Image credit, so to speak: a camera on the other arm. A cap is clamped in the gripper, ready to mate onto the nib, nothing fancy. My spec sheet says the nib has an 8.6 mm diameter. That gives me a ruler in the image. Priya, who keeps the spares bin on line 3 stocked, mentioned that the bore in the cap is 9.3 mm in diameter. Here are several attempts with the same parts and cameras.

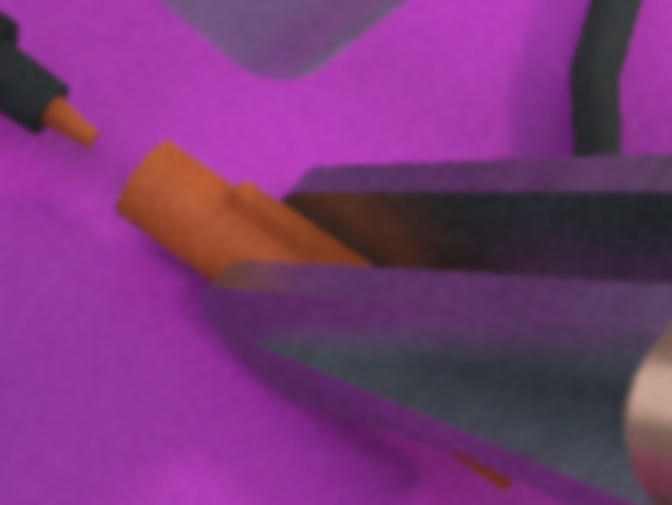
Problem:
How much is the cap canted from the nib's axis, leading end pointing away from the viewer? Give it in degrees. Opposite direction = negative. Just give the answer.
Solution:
0

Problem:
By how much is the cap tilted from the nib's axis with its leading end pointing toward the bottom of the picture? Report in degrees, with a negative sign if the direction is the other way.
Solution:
0

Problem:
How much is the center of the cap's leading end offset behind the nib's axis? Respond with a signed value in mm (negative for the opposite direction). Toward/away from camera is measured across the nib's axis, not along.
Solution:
0
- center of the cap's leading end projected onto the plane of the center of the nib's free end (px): (92, 141)

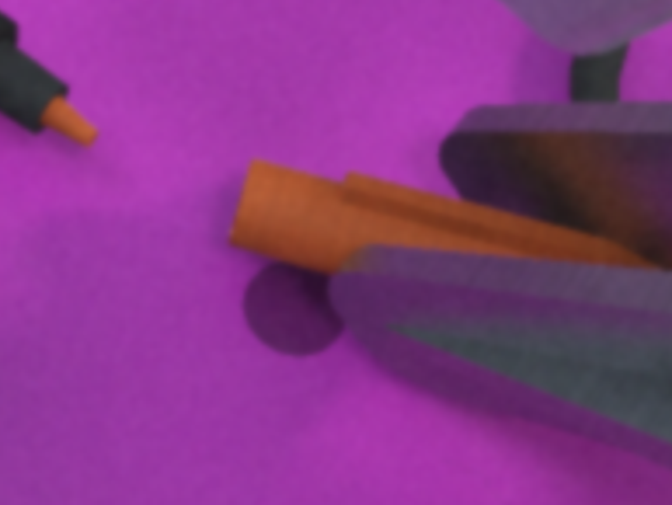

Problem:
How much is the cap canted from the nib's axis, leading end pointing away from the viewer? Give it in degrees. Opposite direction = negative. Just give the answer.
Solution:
-10

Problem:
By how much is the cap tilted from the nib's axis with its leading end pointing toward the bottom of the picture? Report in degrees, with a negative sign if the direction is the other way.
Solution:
20

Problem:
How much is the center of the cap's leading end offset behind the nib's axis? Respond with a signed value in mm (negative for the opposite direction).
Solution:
2
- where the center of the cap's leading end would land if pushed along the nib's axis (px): (115, 114)

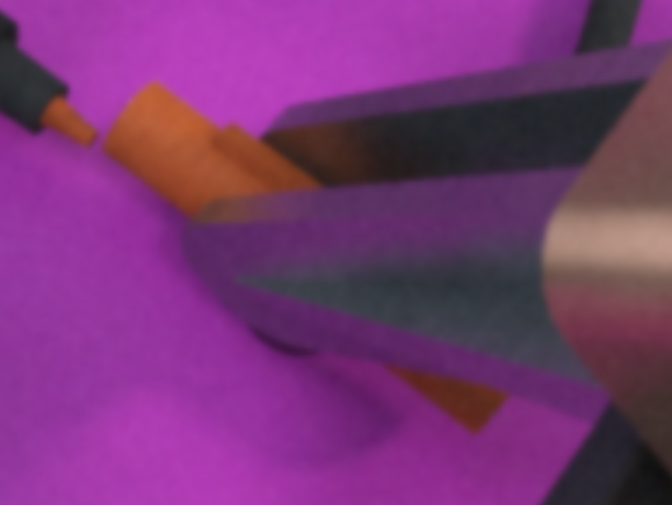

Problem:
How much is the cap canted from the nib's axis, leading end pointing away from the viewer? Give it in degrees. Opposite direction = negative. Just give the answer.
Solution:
-2

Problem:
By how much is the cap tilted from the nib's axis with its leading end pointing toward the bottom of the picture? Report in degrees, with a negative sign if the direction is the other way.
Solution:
-2

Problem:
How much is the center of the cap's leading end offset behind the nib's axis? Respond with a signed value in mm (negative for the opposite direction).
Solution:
0
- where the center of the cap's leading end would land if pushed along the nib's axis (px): (116, 107)

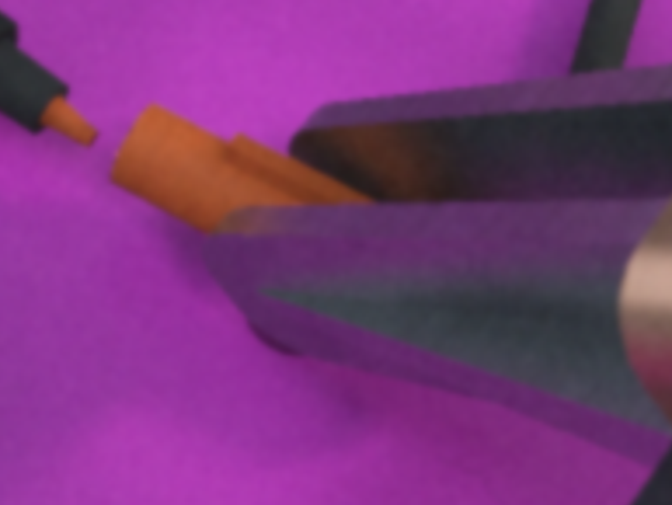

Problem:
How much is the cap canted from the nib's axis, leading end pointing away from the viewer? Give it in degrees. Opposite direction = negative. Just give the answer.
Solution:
-3

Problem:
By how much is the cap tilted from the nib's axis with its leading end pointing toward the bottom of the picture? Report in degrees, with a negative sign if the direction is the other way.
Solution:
7

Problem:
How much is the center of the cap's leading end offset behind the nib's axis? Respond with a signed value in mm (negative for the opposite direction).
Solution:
-4
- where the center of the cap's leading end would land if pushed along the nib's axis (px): (97, 118)

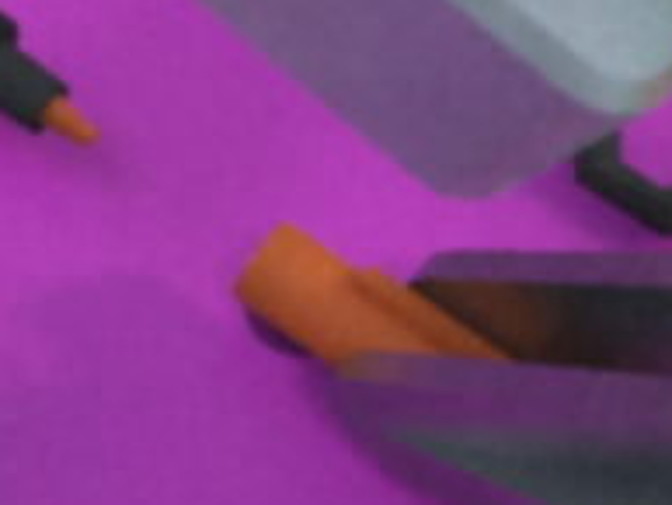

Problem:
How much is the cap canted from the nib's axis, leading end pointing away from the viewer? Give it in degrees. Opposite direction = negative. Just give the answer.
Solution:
0

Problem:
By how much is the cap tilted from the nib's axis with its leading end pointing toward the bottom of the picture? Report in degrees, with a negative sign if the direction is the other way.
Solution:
0

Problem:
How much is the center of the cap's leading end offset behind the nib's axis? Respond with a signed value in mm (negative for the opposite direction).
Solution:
0
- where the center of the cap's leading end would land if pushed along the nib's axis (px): (93, 139)
